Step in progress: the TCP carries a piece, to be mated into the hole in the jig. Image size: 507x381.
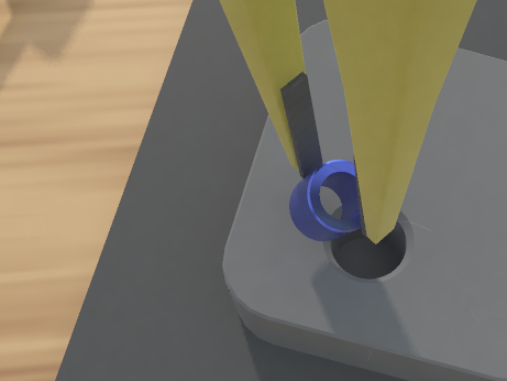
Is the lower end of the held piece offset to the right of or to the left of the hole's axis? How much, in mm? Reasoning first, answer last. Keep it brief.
Leading end at (321, 208), hole at (368, 239)
Gap along the axis ≈ 4.8 mm
Pushed straight in, it lands at (322, 218)
Its miss has a component of 46.7 px to the left
Scale that way ≈ 5.02 px/mm
Offset = 46.7 / 5.02 = 9.3 mm
Final answer: 9.3 mm left
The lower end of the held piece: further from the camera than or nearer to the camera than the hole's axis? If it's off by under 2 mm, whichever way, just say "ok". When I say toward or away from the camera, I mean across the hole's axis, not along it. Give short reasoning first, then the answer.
Leading end at (321, 208), hole at (368, 239)
Gap along the axis ≈ 4.8 mm
Pushed straight in, it lands at (322, 218)
Its miss has a component of 20.1 px further from the camera
Scale that way ≈ 4.68 px/mm
Offset = 20.1 / 4.68 = 4.3 mm
Final answer: Further
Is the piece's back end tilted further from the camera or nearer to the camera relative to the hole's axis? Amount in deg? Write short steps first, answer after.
Leading end at (321, 208)
10 mm back along its center line: (335, 200)
If it were straight, that would be at (319, 183)
The difference has a component of 14.2 px nearer to the camera
At about 5.08 px/mm, that's 14.2 / 5.08 = 2.8 mm
Its back end leans asin(2.8 / 10) = 16° that way, so its leading end points further from the camera
Final answer: 16° nearer
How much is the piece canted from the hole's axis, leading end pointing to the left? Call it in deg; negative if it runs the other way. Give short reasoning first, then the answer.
Leading end at (321, 208)
10 mm back along its center line: (335, 200)
If it were straight, that would be at (319, 183)
The difference has a component of 15.3 px to the right
At about 5.51 px/mm, that's 15.3 / 5.51 = 2.8 mm
Its back end leans asin(2.8 / 10) = 16° that way, so its leading end points to the left
Final answer: 16
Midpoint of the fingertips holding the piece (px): (342, 198)
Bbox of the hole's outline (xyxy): [330, 204, 406, 276]
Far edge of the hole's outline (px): (368, 204)
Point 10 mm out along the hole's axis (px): (370, 218)
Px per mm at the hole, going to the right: 5.0
